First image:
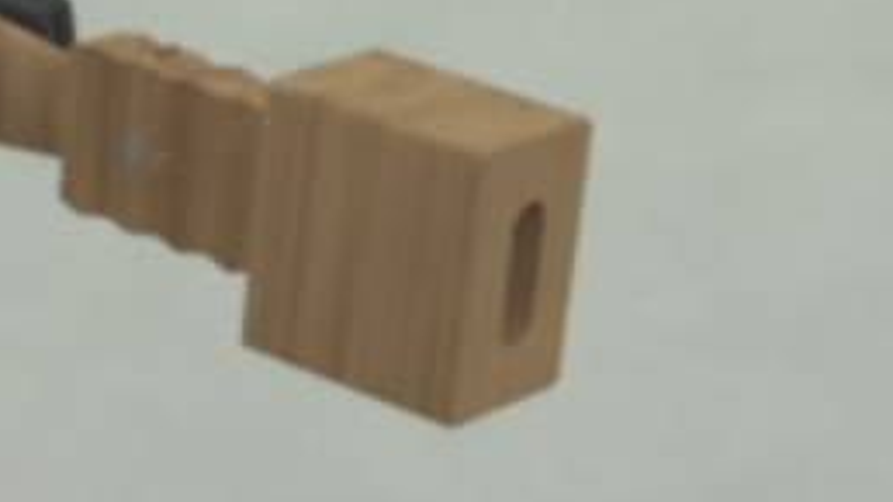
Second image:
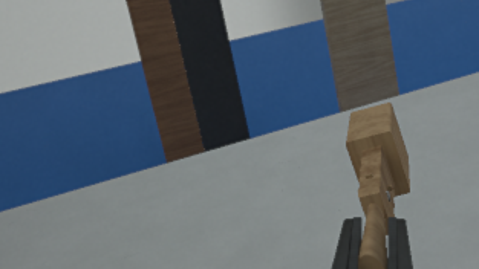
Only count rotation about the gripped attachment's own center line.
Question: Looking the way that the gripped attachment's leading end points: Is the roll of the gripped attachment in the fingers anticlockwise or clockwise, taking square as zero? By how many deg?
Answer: 16 degrees anticlockwise
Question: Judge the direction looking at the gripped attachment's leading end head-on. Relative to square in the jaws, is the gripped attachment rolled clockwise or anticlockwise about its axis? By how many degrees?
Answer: 16 degrees clockwise
